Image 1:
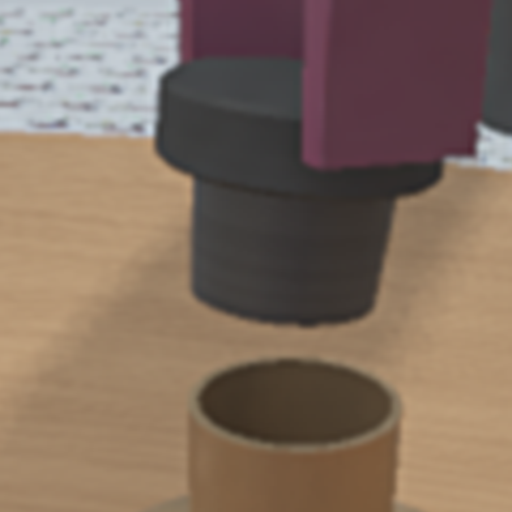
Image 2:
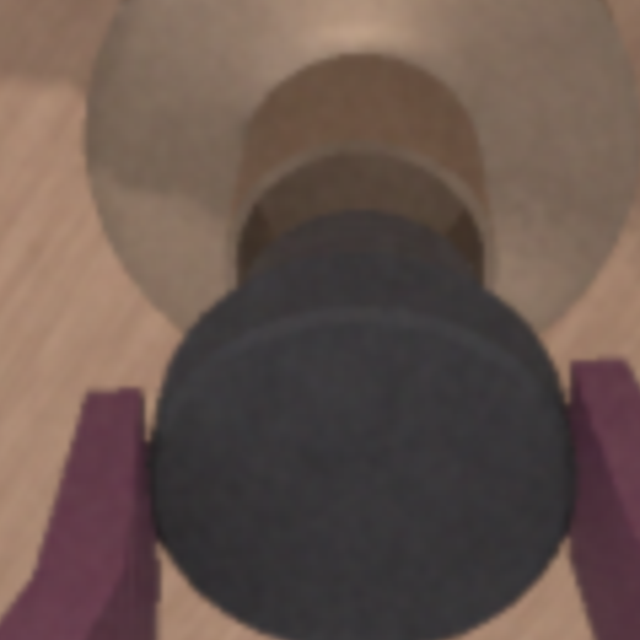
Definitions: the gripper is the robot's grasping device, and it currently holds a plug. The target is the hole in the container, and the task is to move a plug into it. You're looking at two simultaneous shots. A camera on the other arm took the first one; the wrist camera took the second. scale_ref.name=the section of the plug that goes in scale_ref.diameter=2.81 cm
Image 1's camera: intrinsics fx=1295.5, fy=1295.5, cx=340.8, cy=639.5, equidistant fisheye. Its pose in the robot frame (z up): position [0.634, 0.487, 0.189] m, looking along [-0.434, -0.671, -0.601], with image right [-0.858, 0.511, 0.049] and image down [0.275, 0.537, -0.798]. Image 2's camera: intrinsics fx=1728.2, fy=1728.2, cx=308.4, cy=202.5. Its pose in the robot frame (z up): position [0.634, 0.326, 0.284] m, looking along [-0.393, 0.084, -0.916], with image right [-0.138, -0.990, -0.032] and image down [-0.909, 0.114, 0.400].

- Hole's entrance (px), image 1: (295, 399)
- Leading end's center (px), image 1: (283, 292)
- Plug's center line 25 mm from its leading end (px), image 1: (302, 121)
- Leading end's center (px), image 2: (360, 319)
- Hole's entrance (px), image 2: (360, 268)
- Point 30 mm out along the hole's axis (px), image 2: (358, 399)
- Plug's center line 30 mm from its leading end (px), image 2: (360, 495)
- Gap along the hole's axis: 17 mm
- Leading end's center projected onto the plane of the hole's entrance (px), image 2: (361, 249)
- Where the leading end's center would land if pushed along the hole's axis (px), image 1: (280, 401)
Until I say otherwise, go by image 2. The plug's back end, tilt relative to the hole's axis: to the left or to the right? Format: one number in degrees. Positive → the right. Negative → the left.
0
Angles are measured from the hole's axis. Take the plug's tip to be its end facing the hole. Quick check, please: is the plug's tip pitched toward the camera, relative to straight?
Yes
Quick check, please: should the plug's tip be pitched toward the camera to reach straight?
No
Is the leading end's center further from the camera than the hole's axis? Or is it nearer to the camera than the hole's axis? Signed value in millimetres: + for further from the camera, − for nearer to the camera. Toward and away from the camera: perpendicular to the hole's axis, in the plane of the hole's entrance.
-2
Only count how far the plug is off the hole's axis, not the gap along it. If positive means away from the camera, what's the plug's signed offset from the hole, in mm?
-2 mm
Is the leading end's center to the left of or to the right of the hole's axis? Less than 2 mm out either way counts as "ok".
ok
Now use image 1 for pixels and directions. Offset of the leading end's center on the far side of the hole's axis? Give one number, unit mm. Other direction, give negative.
-1
